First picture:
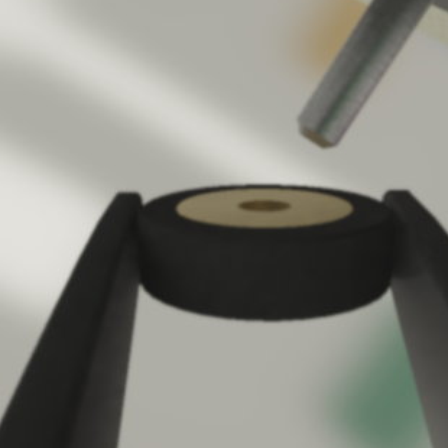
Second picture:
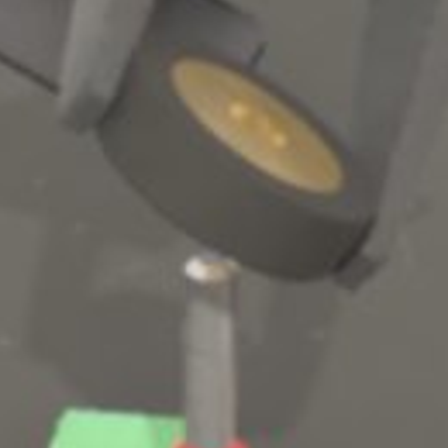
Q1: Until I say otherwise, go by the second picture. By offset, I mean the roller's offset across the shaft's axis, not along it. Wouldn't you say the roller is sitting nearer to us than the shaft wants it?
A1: Yes
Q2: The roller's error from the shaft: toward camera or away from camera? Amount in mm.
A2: Toward camera, 4.4 mm.
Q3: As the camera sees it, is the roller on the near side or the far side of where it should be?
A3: the near side
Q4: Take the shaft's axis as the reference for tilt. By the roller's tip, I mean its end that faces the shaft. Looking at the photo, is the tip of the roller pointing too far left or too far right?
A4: It's pointing too far left.
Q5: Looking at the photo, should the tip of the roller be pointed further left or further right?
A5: It should be pointed further right.
